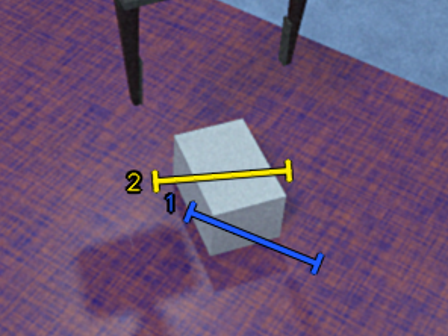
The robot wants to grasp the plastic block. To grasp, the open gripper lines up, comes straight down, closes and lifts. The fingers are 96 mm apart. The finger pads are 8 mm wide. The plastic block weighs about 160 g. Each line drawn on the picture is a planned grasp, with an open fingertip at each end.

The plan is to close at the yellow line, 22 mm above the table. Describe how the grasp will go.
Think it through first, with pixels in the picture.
Open fingertips: (155, 181) and (288, 170)
Way in: clear.
The fingers overlap it by 22 mm from their tips.
Width at the pads: 54 mm
Once gripped, the pads press on it about 10° from head-on.
Weight: about 160 g
Center of mass: (226, 186), 10 mm horizontally from the middle of where it's gripped
The pads can hold that.
Answer: It's held firmly, and lifts cleanly.
